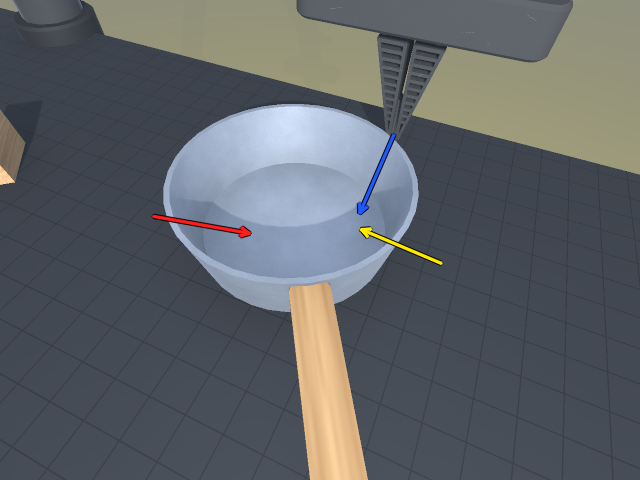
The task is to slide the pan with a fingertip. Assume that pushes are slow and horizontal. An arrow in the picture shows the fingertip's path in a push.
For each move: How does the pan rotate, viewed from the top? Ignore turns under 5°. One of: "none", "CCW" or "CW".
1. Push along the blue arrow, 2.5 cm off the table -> CW
